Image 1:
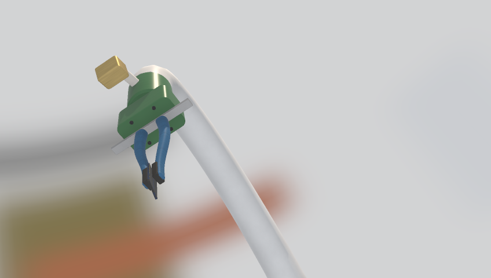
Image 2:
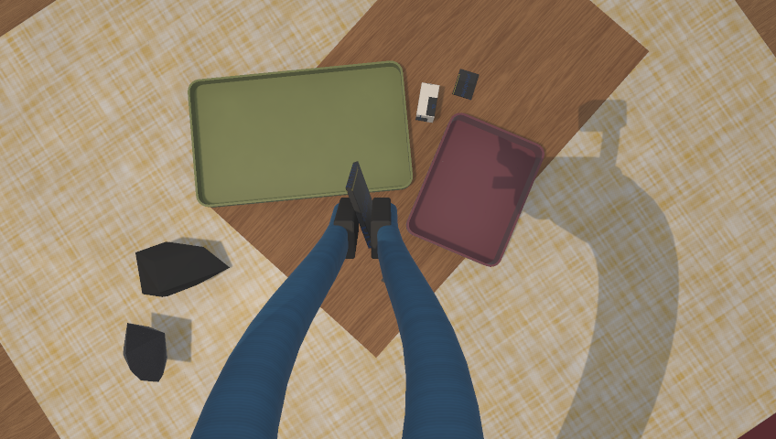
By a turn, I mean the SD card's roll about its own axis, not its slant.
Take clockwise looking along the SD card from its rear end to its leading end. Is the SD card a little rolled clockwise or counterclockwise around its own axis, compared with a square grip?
counterclockwise
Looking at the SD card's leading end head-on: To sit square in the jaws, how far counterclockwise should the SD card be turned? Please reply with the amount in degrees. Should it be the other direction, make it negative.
18.1
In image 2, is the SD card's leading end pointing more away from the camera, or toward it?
away
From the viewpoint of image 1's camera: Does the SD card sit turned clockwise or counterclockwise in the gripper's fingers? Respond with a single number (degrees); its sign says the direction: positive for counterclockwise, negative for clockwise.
-18.1
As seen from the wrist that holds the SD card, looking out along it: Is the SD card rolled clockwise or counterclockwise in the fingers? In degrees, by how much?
counterclockwise, 18.1°
